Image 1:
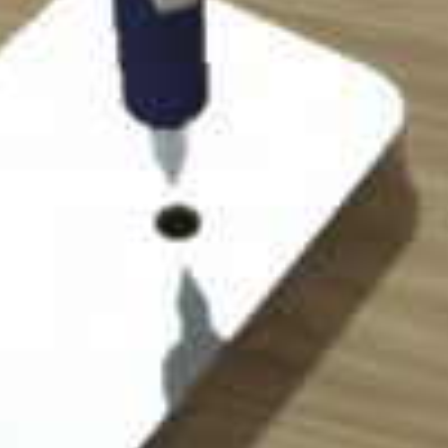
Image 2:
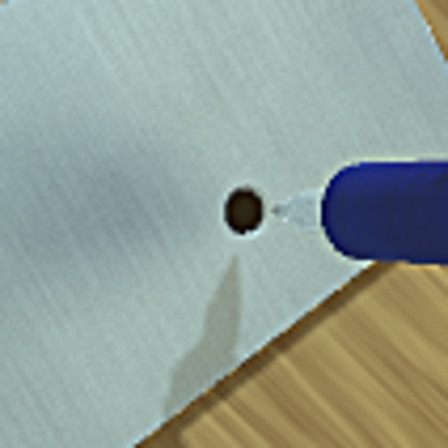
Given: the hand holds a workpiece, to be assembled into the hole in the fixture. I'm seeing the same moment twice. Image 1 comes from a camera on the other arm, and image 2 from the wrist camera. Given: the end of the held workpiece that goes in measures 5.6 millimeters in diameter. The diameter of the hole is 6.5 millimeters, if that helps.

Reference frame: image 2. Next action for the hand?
It's lined up and straight, so push it straight in.
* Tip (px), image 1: (173, 189)
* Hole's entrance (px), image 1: (178, 221)
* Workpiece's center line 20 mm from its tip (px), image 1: (165, 94)
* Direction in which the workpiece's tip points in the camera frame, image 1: [0.02, 0.77, 0.63]
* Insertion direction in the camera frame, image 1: [0.03, 0.77, 0.64]
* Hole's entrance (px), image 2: (247, 211)
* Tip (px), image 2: (274, 210)
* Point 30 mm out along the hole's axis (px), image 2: (378, 214)
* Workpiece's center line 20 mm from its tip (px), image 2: (364, 211)
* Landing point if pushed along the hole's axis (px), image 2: (246, 209)
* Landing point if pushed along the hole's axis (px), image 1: (176, 220)

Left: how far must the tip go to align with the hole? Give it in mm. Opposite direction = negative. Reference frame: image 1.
-0.2

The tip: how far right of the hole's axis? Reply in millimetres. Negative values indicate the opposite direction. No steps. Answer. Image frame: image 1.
-0.2
